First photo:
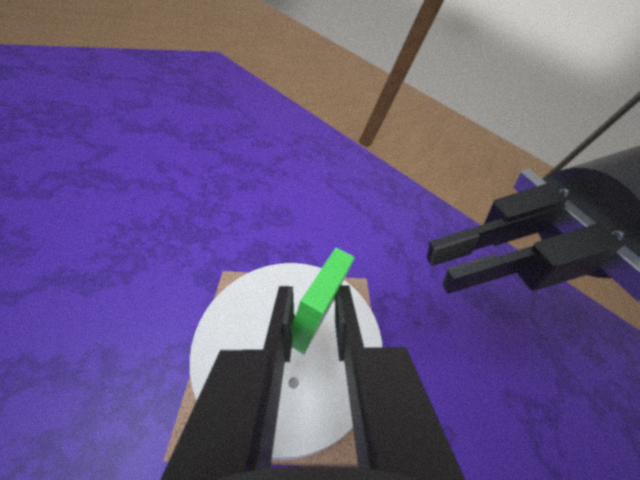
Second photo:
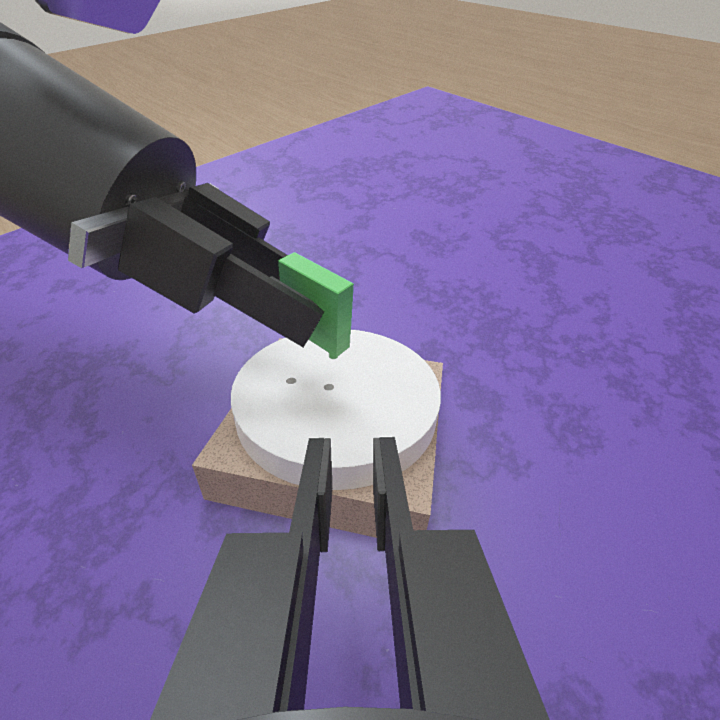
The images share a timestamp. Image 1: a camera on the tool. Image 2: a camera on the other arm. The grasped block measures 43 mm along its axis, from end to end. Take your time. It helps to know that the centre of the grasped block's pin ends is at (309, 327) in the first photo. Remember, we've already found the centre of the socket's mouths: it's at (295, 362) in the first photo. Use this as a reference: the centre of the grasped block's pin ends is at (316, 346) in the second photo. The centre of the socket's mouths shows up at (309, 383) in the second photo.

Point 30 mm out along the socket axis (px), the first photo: (295, 341)
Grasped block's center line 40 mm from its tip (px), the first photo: (329, 280)
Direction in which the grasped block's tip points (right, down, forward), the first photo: [-0.23, 0.71, 0.67]
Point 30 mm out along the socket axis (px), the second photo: (307, 338)
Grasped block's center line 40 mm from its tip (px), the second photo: (315, 276)
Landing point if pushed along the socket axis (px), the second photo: (318, 393)
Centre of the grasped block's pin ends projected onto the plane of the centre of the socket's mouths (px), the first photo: (306, 350)
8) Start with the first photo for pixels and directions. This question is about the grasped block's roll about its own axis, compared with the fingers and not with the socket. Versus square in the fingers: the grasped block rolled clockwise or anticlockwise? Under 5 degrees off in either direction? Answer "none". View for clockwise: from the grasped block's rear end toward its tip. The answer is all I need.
Clockwise
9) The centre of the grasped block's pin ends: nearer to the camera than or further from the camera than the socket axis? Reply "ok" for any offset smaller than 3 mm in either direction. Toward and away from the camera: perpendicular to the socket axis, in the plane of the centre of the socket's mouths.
Further
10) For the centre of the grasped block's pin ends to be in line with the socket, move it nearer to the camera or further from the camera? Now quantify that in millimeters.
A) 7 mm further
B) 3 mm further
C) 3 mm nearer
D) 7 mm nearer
D
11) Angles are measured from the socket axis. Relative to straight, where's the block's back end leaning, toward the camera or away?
It's leaning away from the camera.
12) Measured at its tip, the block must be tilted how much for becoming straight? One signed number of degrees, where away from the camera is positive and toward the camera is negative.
+3.9°
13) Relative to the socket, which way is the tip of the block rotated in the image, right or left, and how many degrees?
Left, 8.3 degrees
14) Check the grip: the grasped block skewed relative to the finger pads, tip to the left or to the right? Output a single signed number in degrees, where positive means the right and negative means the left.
-13.3
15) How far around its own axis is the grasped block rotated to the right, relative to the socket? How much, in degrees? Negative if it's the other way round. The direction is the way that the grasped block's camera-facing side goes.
-26.4
